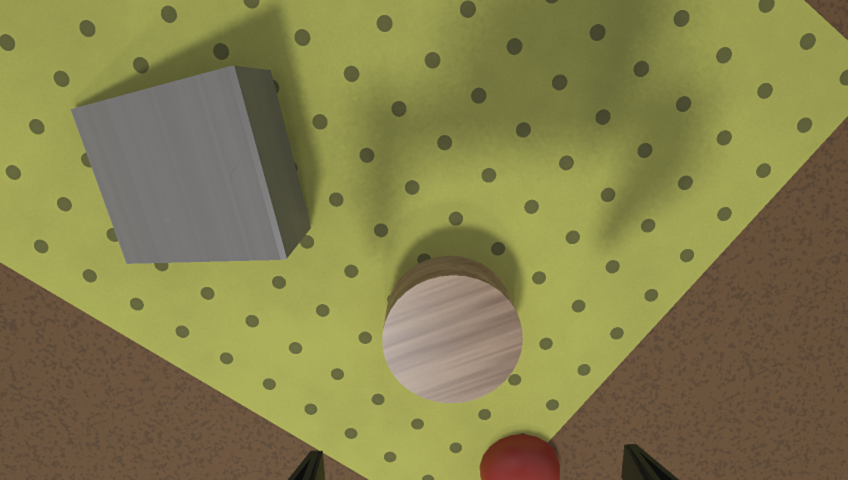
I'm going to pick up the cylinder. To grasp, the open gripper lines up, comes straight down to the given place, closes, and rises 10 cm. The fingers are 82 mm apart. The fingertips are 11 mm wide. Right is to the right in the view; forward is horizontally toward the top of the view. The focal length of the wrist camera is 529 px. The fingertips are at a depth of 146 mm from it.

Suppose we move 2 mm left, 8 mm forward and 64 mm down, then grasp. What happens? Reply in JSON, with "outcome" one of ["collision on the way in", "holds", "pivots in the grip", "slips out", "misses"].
{"outcome": "holds"}

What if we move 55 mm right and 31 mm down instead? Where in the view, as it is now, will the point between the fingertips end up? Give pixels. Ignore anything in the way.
[628, 399]

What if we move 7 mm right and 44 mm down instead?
[481, 380]

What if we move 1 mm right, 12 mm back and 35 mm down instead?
[467, 423]
